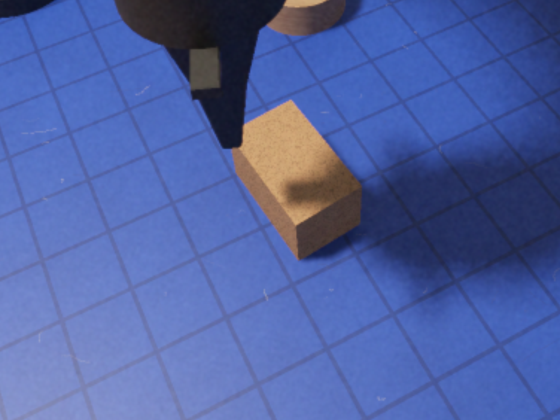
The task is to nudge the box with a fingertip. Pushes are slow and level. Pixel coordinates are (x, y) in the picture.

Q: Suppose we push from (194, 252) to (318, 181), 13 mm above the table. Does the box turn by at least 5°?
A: Yes.
